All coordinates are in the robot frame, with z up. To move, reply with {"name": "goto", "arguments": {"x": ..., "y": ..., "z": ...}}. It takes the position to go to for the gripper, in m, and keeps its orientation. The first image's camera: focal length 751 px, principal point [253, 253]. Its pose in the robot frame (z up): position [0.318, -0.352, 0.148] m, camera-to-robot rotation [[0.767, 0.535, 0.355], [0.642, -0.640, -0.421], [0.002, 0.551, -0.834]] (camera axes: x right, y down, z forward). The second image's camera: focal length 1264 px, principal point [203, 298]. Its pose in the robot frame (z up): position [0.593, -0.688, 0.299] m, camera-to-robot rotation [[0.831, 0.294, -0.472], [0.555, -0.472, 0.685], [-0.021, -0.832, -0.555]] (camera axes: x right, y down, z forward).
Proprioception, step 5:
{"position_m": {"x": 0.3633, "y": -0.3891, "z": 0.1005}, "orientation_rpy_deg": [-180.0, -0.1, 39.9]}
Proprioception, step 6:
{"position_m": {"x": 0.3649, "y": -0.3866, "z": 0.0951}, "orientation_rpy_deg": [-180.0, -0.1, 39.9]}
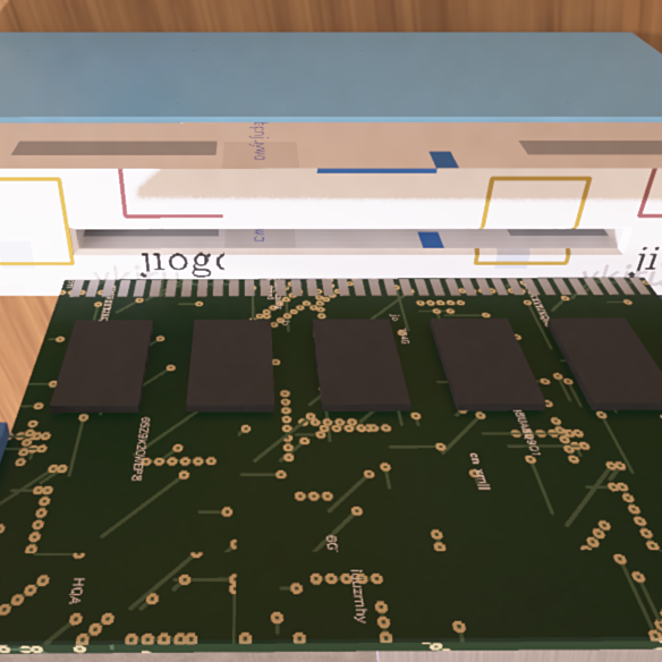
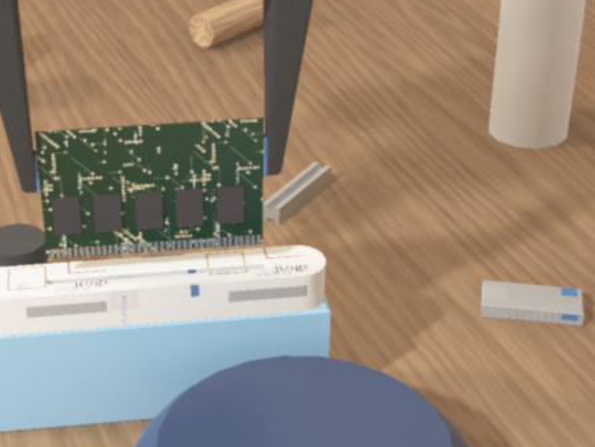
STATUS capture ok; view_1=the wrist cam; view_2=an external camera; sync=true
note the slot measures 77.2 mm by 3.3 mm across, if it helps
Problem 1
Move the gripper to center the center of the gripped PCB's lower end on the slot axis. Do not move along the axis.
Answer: {"name": "goto", "arguments": {"x": 0.3650, "y": -0.3860, "z": 0.0951}}
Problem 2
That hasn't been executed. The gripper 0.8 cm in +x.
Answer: {"name": "goto", "arguments": {"x": 0.3729, "y": -0.3866, "z": 0.0951}}
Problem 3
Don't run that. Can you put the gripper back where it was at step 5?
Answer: {"name": "goto", "arguments": {"x": 0.3633, "y": -0.3891, "z": 0.1005}}
